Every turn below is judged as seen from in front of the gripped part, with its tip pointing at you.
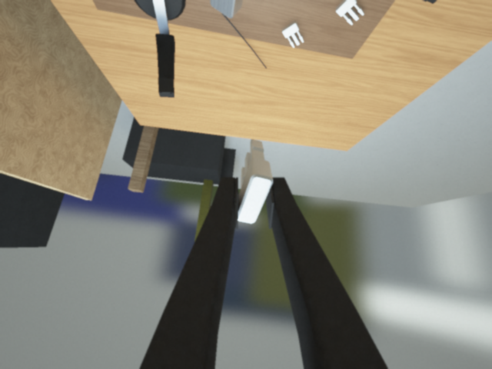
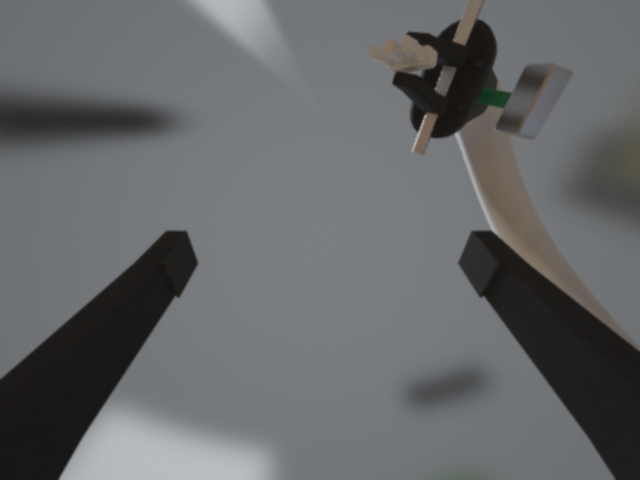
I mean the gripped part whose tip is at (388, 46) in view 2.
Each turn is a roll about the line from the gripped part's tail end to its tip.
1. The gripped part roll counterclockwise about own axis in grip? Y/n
yes
